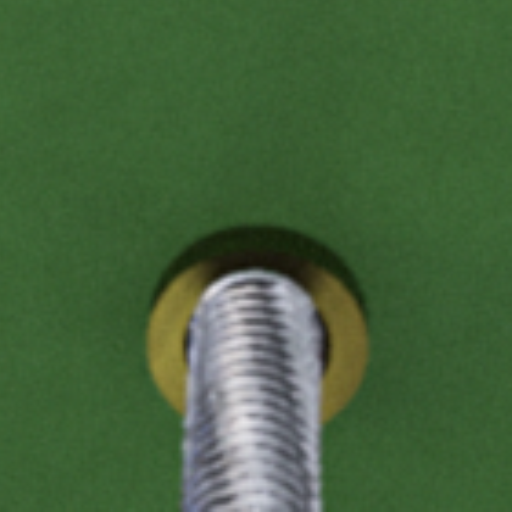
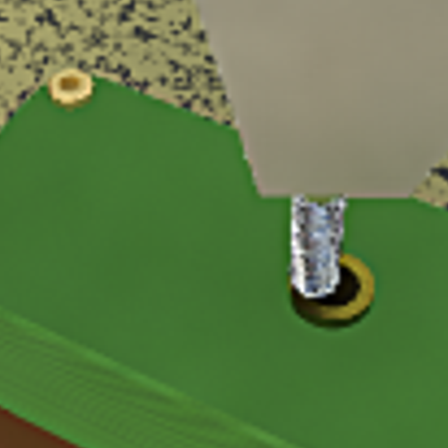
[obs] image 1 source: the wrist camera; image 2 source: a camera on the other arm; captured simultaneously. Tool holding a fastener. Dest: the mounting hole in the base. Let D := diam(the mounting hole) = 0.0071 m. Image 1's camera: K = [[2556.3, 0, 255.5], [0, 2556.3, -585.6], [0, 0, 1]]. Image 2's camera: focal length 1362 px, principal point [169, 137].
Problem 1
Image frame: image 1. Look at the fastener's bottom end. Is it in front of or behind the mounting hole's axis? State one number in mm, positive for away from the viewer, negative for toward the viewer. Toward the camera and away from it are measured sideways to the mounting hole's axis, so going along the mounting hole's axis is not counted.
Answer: -2.2
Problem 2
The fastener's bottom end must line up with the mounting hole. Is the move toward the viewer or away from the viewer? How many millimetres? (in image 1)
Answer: away, 2.2 mm
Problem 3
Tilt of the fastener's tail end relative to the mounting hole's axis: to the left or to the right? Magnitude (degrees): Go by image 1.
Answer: 0°
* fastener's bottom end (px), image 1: [256, 322]
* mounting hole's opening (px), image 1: [257, 346]
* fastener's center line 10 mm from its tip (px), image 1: [251, 464]
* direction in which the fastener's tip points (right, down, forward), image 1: [0.02, -0.26, 0.96]
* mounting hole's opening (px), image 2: [331, 284]
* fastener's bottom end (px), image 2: [314, 278]
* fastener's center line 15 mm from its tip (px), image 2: [319, 200]
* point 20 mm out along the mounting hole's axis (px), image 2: [340, 179]
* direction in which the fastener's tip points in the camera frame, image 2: [0.04, 0.67, 0.74]
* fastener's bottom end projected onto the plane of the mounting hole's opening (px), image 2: [313, 284]
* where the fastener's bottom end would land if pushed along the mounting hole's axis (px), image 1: [256, 306]
